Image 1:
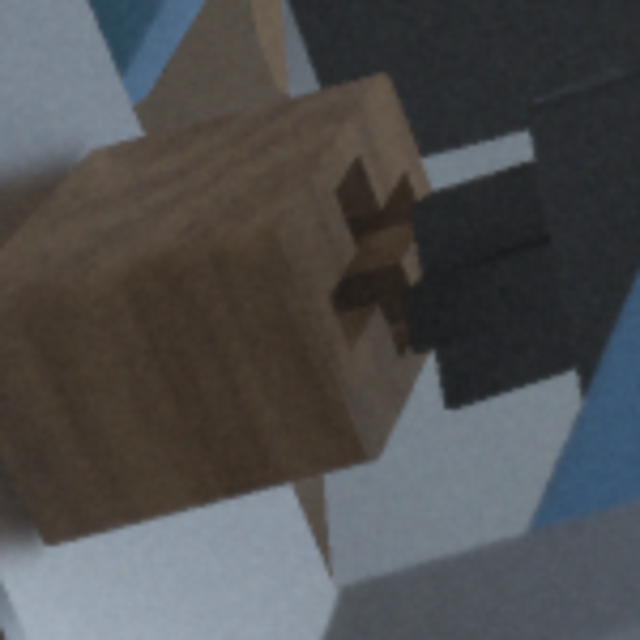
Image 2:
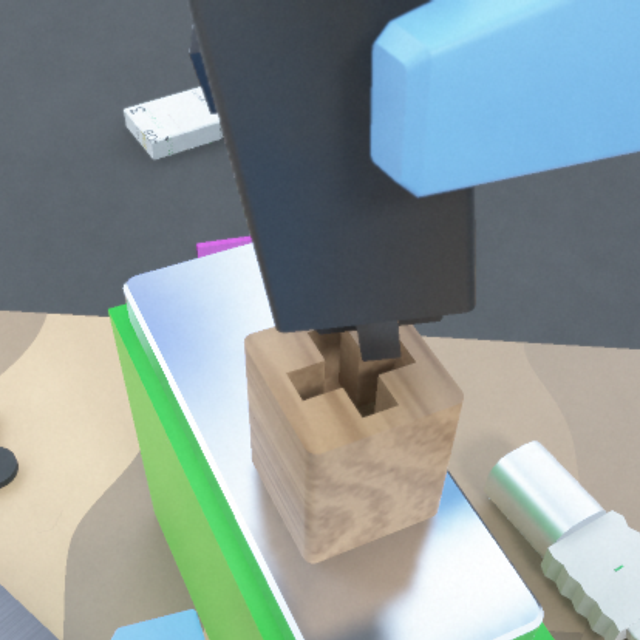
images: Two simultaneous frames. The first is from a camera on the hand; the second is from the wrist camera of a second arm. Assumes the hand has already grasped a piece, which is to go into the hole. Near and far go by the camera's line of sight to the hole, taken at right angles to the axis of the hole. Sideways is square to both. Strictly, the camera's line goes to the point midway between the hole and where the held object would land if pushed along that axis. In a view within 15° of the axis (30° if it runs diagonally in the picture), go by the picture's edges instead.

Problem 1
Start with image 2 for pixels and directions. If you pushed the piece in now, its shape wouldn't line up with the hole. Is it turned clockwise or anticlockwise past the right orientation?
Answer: It's turned clockwise past it.

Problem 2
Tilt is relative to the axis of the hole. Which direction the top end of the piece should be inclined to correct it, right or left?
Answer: It should be inclined to the right.

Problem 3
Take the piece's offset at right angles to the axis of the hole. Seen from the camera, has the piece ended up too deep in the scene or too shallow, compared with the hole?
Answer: Too deep

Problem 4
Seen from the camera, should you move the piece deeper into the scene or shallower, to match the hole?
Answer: Shallower

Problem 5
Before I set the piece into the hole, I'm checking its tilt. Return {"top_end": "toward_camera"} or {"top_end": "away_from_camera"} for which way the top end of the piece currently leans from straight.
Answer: {"top_end": "toward_camera"}

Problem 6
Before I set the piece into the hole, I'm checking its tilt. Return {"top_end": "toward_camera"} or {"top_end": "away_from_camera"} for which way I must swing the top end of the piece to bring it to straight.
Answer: {"top_end": "away_from_camera"}
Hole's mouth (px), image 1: [379, 256]
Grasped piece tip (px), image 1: [434, 300]
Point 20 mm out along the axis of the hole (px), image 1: [572, 205]
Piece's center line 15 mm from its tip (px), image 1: [589, 250]
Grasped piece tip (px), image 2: [378, 315]
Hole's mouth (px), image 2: [351, 367]
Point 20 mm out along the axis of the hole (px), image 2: [358, 269]
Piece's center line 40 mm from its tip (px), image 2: [348, 78]
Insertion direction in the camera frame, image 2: [-0.03, 0.60, 0.80]
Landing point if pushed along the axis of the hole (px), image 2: [375, 345]
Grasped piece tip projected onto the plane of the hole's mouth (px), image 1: [367, 318]

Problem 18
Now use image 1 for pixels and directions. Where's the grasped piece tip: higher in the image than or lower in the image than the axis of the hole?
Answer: Lower

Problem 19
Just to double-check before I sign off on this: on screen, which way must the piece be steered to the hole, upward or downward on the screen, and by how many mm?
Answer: Upward, 5 mm
